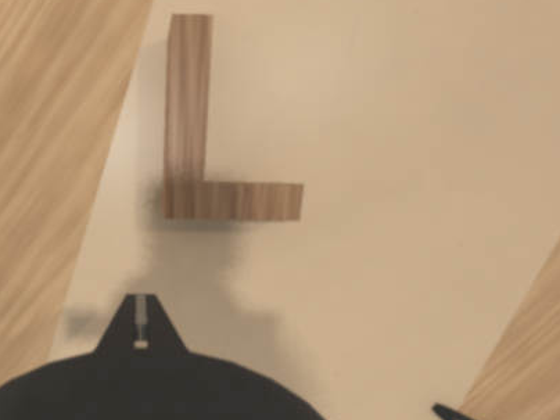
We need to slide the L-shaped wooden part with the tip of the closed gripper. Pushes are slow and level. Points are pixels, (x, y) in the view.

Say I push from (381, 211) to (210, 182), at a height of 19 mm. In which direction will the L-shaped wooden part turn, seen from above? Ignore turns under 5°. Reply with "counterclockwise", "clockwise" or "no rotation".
clockwise

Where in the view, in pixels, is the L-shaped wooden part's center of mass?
(205, 152)
